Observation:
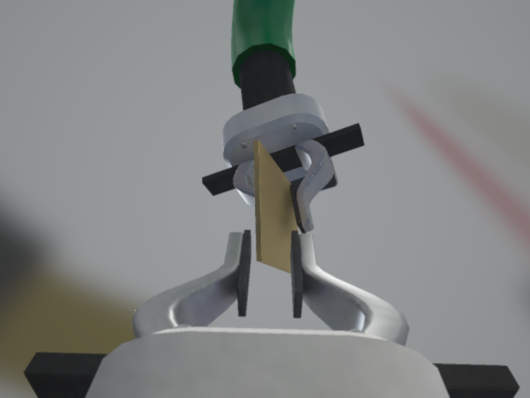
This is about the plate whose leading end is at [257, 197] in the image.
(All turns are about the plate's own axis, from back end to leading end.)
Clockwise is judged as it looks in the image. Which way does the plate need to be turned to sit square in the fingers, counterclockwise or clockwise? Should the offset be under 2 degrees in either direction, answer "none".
Counterclockwise
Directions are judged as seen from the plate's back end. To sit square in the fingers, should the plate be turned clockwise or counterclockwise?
Clockwise
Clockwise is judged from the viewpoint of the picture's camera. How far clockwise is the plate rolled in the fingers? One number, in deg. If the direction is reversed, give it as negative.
+11
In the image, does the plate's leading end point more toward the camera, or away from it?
Toward
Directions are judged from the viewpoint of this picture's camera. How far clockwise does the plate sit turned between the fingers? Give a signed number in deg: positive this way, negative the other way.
+11
